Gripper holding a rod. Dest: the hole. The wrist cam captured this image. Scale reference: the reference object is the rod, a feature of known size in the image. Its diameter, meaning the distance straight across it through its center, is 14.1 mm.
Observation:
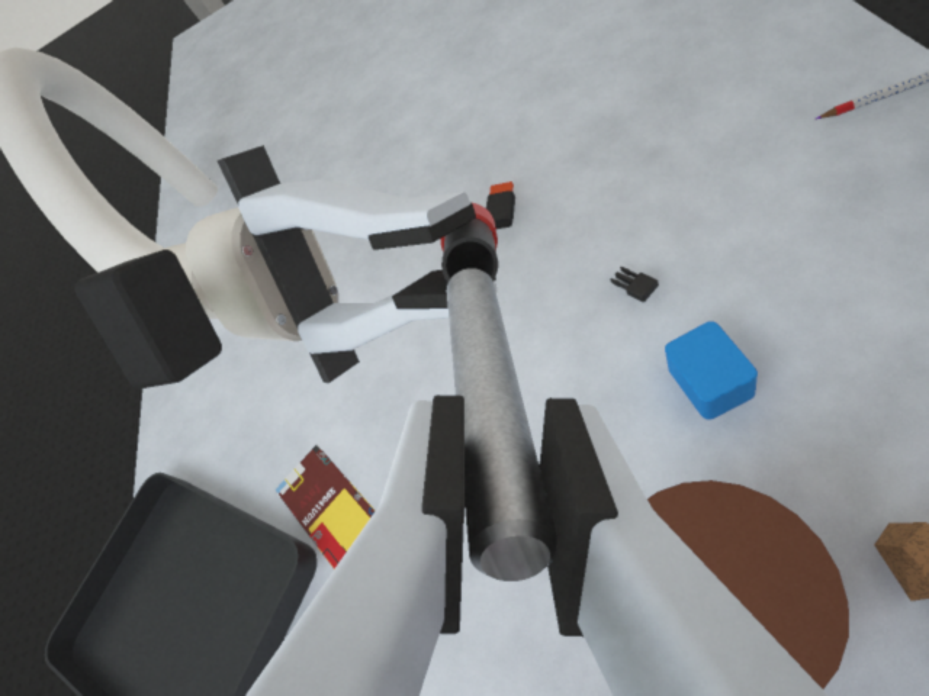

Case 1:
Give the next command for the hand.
Tilt the rod's tail end 3 deg left and 8 deg toward the camera, pivoting on its leading end. Move the rod 4.3 mm toward the camera. Then guide it straight in.
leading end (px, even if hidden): (470,288)
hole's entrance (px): (470,265)
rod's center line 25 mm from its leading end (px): (477,331)
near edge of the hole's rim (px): (469,241)
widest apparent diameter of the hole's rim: 48 px
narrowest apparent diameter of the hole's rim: 47 px
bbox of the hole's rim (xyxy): [445, 241, 494, 288]
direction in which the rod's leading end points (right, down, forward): [-0.06, -0.53, 0.85]
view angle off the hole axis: 15 deg
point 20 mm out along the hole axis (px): (470,284)
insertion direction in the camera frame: [0.00, -0.40, 0.92]
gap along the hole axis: 9.9 mm
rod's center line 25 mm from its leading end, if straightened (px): (471,318)
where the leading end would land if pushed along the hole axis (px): (470,278)
